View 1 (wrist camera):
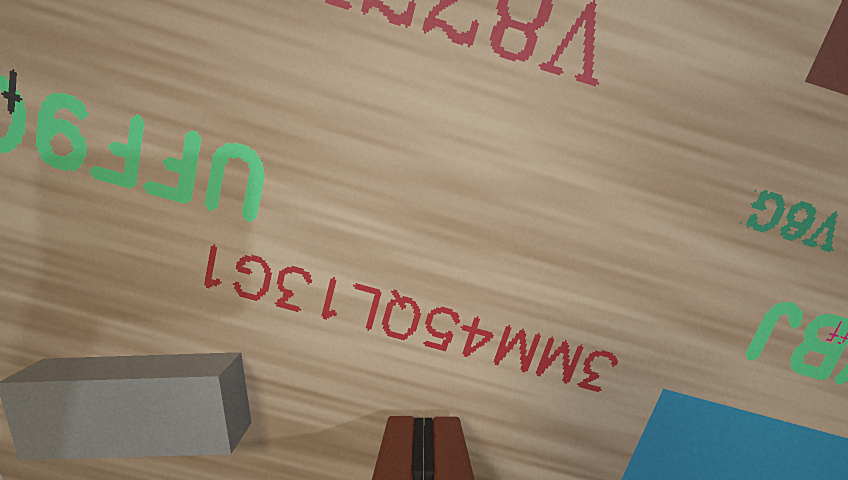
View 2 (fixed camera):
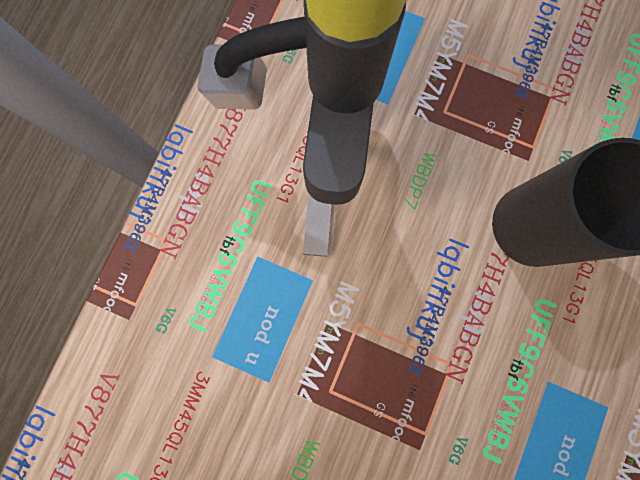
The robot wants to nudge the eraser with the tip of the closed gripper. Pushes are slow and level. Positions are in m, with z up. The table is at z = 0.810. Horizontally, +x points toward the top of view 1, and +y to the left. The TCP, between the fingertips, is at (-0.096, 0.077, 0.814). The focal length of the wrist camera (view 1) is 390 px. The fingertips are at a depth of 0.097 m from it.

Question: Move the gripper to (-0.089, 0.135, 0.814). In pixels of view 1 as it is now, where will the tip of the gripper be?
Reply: (189, 406)

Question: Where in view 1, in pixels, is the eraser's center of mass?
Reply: (133, 404)

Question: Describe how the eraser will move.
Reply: It slides along with almost no turn.
